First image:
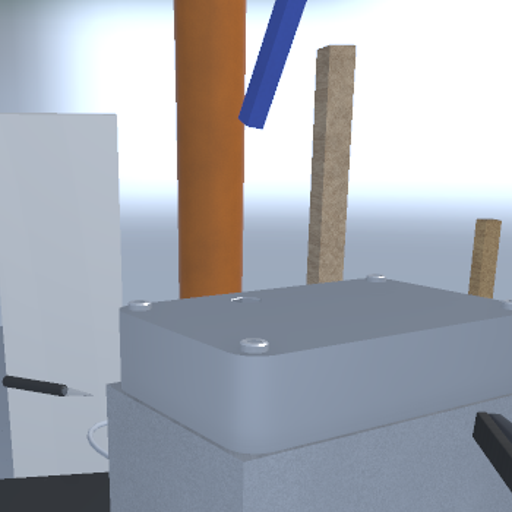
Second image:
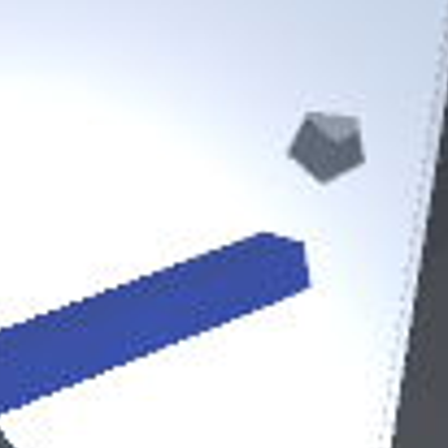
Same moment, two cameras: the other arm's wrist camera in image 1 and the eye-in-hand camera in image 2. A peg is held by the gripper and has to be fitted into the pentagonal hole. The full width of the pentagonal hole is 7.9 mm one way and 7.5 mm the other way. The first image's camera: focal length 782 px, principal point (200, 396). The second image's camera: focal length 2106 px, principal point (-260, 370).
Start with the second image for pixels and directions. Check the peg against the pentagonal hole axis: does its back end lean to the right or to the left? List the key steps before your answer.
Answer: Tip at (280, 266)
30 mm back along its center line: (64, 351)
If it were straight, that would be at (238, 384)
The difference has a component of 177.3 px to the left
At about 13.03 px/mm, that's 177.3 / 13.03 = 13.6 mm
Its back end leans asin(13.6 / 30) = 27° that way, so its tip points to the right
=> left
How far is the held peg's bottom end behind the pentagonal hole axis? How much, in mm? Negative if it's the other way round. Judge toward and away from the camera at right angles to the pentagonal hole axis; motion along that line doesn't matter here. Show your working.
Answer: The second image: tip at (280, 266), pentagonal hole at (327, 146)
The first image: tip at (251, 122), pentagonal hole at (246, 300)
Let g be the gap along the axis, d the offset away from the second image's camera, and s the offset to the right in the second image
s ≈ -0.4 mm
In the second image it looks 11.3 mm out along the axis: 0.26 g + 0.97 d = 11.3
In the first image it looks 42.3 mm out along the axis: 0.98 g + 0.08 d + 0.17 s = 42.3
Solving: g = 43.2 mm, d = 0.1 mm
=> +0.1
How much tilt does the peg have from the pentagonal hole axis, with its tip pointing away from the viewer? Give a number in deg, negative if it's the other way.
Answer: -7
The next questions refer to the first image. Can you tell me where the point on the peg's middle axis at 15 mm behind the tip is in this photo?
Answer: (272, 60)
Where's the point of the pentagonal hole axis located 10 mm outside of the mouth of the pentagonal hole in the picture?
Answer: (247, 261)
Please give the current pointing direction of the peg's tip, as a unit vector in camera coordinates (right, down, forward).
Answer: [-0.27, 0.72, 0.63]
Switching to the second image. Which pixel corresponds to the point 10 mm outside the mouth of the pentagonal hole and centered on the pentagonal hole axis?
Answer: (318, 170)
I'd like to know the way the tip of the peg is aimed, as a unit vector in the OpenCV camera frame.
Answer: [0.73, -0.26, 0.63]
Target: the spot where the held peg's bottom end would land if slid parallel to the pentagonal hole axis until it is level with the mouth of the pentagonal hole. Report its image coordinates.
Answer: (323, 146)
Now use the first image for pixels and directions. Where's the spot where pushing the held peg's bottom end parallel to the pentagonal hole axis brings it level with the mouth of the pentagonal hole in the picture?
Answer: (248, 300)
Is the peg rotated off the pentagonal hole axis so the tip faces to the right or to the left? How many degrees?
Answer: left, 17 deg
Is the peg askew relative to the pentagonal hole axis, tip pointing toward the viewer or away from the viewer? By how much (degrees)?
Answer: away, 22 deg
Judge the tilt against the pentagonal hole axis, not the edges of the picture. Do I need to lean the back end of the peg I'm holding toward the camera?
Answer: No.
